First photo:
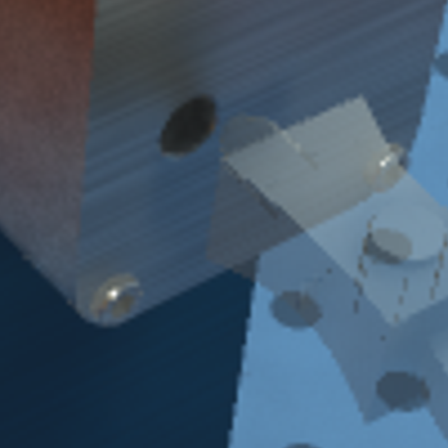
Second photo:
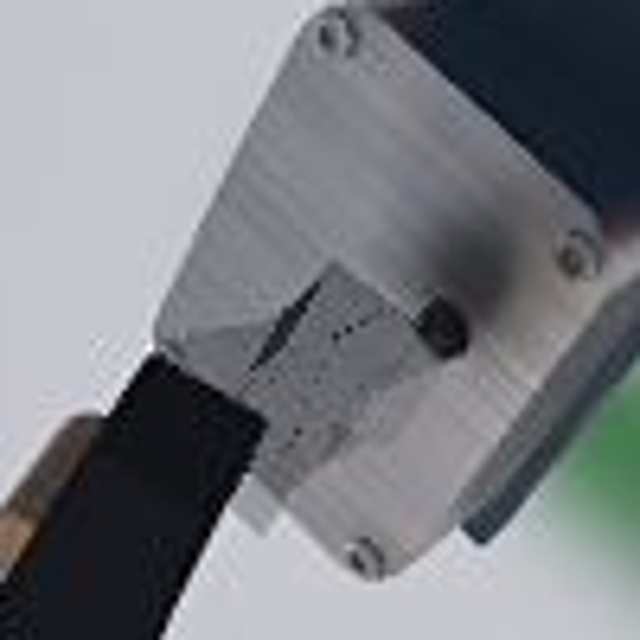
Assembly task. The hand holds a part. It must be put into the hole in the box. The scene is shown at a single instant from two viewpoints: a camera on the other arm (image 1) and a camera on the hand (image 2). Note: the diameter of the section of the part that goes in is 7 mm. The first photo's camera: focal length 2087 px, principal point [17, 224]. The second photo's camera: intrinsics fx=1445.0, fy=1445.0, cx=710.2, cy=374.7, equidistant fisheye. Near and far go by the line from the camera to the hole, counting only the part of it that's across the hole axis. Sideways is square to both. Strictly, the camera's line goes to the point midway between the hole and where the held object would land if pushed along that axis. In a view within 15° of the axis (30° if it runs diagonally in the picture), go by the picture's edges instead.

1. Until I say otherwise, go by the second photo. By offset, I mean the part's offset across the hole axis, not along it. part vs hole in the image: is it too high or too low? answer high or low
high

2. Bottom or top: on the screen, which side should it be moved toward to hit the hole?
bottom

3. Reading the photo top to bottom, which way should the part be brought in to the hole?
Toward the bottom

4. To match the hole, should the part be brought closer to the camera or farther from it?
Closer

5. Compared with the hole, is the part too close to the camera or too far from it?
Too far

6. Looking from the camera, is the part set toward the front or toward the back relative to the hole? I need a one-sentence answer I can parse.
It is set toward the back.
